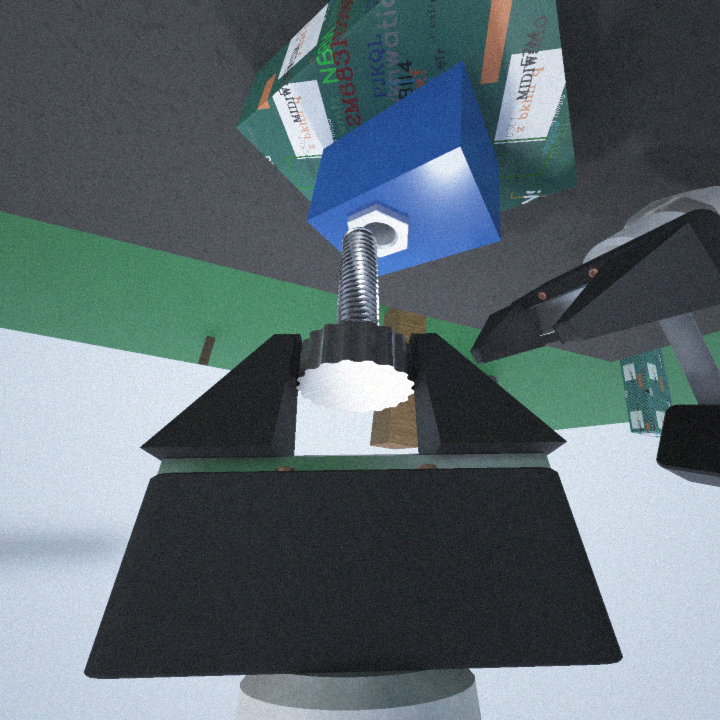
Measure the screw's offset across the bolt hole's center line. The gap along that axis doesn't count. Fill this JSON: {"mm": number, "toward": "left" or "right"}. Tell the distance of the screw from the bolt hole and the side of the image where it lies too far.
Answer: {"mm": 8.4, "toward": "left"}
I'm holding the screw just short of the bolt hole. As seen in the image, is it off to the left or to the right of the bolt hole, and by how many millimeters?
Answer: To the left, 8.4 mm
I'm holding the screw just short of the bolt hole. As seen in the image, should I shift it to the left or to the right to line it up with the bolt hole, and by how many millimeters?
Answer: To the right, 8.4 mm
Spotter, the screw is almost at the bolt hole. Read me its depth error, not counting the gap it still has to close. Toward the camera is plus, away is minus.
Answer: +15.4 mm
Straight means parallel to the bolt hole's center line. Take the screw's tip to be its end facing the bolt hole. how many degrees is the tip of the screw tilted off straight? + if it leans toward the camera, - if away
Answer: -12°
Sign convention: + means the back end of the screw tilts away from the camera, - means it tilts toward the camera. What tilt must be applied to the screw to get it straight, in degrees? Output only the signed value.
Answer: +12
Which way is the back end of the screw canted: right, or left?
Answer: It's canted right.
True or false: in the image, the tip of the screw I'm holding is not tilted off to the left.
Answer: False
